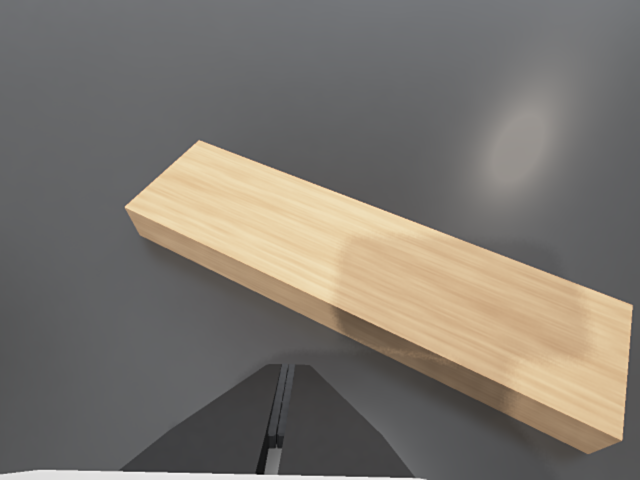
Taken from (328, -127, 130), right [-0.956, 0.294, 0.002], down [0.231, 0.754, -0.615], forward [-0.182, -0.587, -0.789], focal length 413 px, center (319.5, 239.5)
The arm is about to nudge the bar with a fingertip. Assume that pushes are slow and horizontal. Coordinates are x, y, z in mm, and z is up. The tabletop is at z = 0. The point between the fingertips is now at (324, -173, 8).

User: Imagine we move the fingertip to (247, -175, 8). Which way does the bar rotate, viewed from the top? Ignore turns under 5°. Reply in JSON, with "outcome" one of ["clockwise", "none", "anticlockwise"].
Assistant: {"outcome": "anticlockwise"}

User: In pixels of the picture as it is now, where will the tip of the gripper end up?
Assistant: (506, 298)

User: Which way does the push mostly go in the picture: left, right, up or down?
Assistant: right

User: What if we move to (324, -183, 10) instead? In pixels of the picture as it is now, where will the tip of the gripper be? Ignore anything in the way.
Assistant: (280, 338)
